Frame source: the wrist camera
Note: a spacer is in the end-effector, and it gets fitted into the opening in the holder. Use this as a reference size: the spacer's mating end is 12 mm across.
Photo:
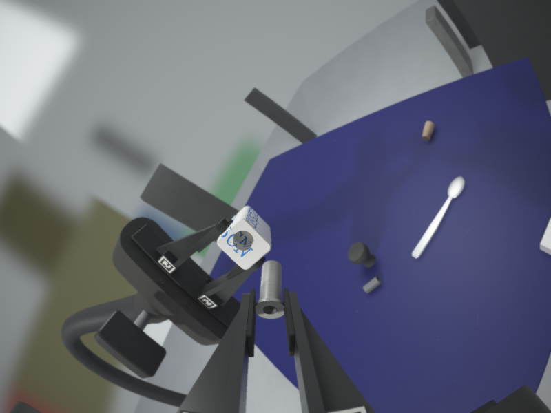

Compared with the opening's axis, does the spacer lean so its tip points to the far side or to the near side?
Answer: near side

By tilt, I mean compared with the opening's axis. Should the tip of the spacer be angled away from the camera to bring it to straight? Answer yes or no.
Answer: yes

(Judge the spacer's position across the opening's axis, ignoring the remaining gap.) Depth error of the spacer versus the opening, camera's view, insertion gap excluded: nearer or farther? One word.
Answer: farther

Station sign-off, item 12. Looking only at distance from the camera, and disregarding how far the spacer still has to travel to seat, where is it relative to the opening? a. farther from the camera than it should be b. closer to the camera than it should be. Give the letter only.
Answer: a
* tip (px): (272, 267)
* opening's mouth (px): (243, 240)
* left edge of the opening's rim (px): (232, 239)
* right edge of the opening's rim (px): (253, 241)
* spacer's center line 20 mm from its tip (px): (270, 291)
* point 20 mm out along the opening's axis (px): (240, 252)
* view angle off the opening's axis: 19°
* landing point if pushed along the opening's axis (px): (271, 263)
